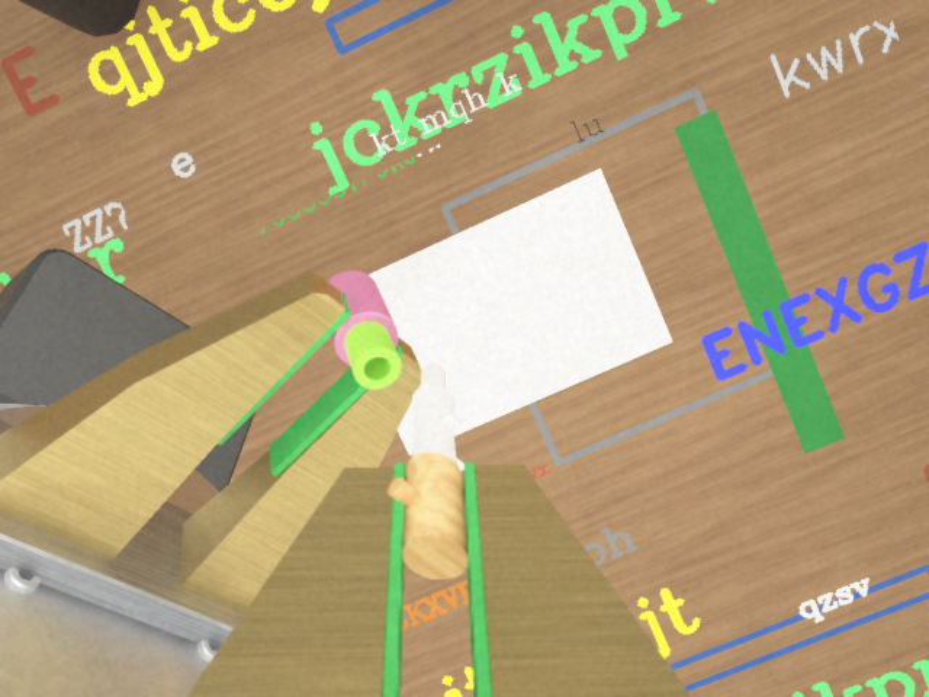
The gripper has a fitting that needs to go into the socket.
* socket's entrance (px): (377, 368)
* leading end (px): (433, 372)
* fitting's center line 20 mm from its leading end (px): (434, 467)
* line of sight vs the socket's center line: 34°
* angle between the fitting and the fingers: 0°
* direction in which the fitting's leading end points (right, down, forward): [-0.02, -0.56, 0.83]
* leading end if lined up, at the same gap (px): (380, 377)
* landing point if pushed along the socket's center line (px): (428, 363)

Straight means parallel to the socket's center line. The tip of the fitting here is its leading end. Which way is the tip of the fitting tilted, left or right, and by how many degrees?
Right, 15 degrees

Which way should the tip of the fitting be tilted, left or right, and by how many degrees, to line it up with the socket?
Left, 15 degrees

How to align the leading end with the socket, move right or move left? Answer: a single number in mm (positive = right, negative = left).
-7

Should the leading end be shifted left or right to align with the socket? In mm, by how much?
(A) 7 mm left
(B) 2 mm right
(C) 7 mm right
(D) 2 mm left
A

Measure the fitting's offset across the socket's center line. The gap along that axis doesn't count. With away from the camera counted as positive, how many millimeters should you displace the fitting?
-3 mm

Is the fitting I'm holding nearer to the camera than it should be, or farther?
It's farther than it should be.
